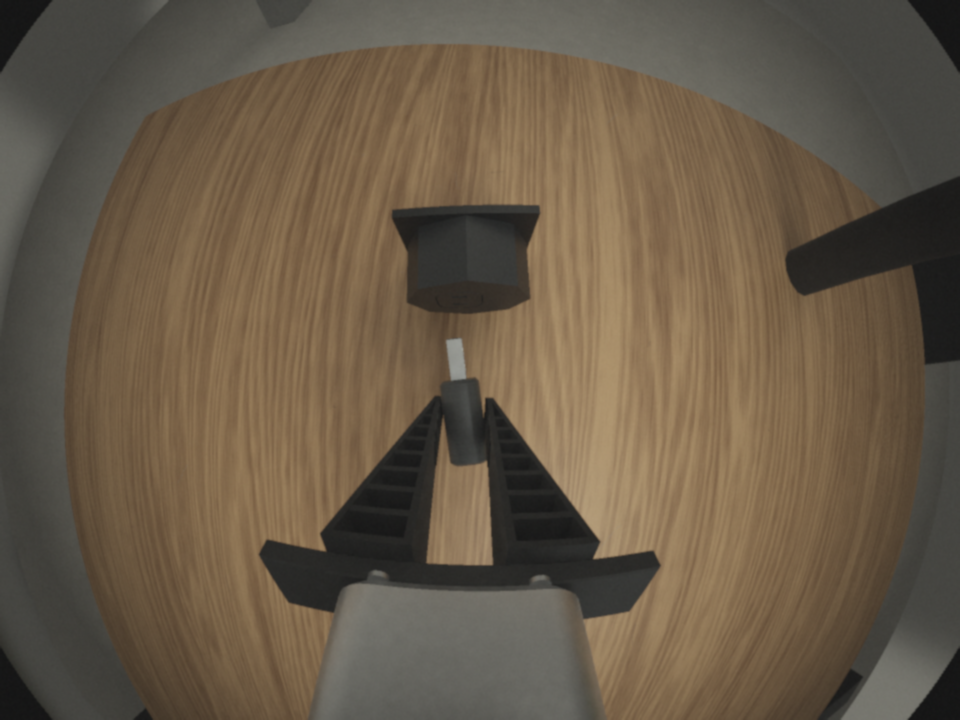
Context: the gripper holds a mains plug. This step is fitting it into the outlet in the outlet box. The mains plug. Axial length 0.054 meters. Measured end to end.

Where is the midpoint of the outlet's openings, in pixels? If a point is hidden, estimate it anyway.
[459, 300]
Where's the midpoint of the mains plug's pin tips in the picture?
[454, 339]
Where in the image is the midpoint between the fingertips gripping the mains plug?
[463, 407]
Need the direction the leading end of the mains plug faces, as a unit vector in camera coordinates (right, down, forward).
[-0.12, -0.99, 0.01]
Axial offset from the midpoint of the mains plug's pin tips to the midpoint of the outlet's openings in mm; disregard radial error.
19.7 mm
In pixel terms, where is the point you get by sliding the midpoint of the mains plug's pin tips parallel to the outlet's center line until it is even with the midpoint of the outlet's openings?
[453, 296]
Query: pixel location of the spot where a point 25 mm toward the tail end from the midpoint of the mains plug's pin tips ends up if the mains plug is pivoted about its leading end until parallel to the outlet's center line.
[455, 396]
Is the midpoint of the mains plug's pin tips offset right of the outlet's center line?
no
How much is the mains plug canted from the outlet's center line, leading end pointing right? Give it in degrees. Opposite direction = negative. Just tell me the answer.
-5
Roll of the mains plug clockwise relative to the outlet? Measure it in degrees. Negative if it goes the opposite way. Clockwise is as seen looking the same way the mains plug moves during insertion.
0
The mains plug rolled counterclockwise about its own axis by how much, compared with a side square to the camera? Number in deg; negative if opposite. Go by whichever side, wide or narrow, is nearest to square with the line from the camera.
2
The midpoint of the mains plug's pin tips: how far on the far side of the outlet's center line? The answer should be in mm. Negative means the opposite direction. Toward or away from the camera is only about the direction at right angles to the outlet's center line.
-7.6
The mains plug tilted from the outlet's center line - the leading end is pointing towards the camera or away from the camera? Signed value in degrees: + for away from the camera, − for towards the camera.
-4
